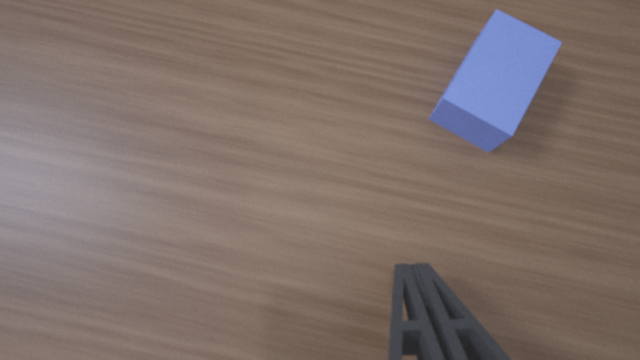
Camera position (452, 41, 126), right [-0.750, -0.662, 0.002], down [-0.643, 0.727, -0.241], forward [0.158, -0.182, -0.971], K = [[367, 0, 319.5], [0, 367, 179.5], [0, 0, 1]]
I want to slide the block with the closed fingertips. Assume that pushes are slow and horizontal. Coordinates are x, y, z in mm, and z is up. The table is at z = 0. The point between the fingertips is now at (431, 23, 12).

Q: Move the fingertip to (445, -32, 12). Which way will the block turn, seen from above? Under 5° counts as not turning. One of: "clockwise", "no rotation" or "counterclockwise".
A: no rotation

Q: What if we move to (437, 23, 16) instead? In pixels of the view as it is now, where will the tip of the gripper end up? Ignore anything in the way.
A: (399, 256)

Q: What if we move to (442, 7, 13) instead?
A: (416, 206)
